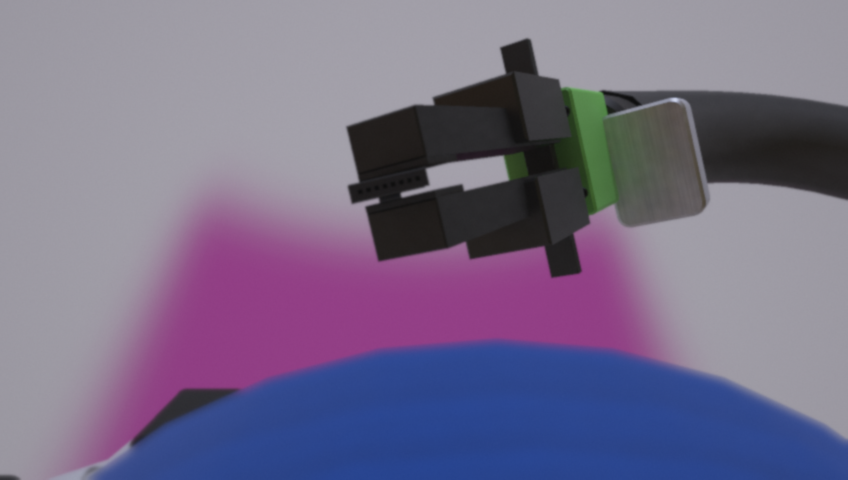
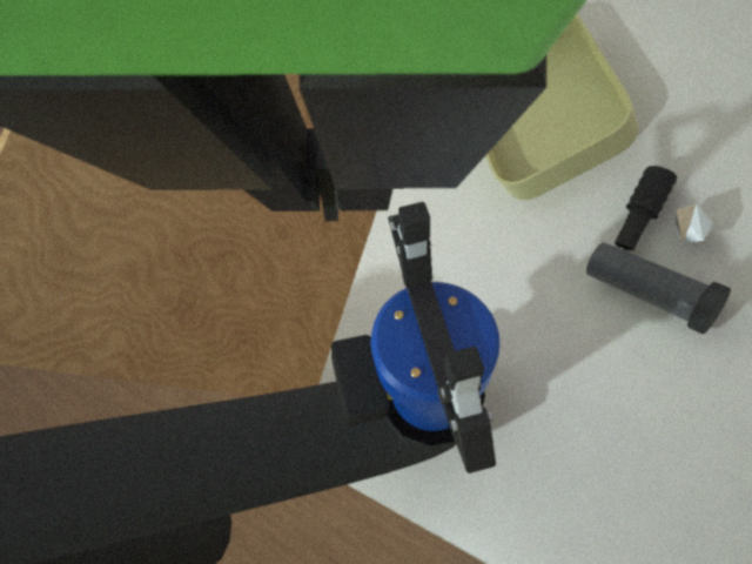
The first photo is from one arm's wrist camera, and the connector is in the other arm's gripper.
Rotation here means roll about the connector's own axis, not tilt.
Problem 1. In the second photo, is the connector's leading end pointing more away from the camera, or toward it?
away
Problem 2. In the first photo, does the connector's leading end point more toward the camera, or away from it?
toward
